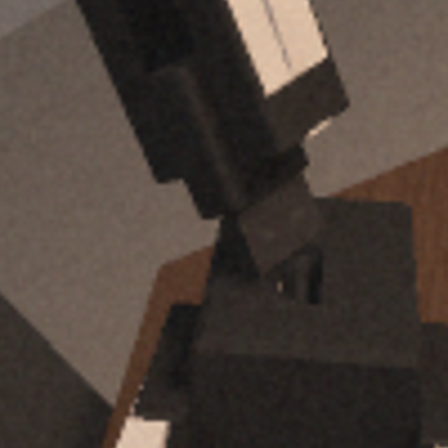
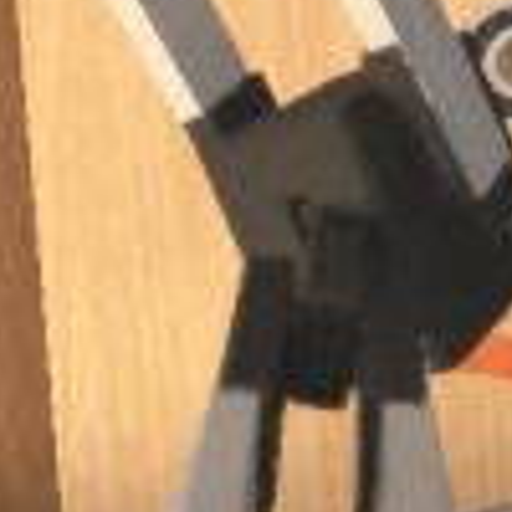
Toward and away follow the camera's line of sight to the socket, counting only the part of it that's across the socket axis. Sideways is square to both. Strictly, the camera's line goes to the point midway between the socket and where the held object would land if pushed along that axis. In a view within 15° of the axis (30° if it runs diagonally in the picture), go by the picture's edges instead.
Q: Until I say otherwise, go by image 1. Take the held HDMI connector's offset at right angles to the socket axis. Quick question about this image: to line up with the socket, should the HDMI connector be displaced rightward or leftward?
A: It should be displaced rightward.
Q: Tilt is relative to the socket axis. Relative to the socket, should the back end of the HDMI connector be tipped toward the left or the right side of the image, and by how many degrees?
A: Toward the right side, 25 degrees
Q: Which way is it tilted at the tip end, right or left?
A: right
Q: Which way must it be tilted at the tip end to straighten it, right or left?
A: left
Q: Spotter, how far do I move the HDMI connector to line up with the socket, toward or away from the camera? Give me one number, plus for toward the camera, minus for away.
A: +1.7 mm
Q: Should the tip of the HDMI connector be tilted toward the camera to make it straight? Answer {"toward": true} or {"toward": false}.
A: {"toward": false}
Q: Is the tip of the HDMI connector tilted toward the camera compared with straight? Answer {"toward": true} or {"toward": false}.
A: {"toward": true}
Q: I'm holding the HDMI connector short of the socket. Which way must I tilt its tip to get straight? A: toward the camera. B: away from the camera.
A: B
